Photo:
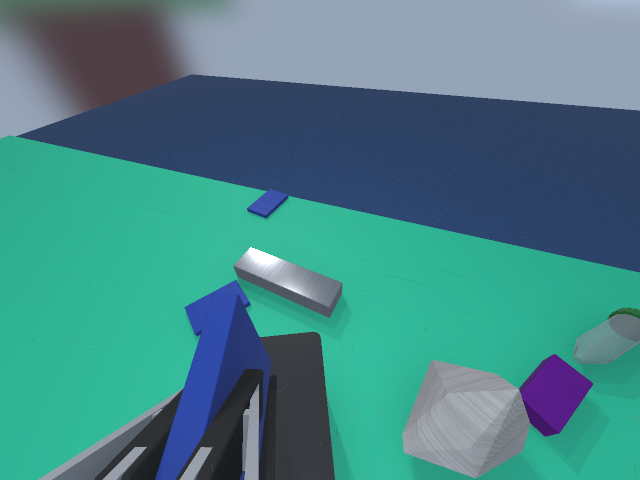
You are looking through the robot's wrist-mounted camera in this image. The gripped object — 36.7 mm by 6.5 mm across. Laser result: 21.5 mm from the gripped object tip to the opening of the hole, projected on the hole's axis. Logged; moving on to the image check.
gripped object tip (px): x=256, y=412
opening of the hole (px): x=266, y=422
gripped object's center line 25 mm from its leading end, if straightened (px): x=240, y=396
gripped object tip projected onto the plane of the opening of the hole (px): x=266, y=422
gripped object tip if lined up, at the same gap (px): x=257, y=412
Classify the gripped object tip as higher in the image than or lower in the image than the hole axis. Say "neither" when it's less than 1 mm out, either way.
neither
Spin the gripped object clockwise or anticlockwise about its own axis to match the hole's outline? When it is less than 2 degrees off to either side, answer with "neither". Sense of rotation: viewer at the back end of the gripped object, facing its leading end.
anticlockwise
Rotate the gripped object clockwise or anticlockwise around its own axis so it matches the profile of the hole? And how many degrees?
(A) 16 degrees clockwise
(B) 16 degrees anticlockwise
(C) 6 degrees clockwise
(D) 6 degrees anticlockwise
D
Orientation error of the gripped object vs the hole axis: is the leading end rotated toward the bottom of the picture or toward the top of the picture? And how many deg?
3 degrees up
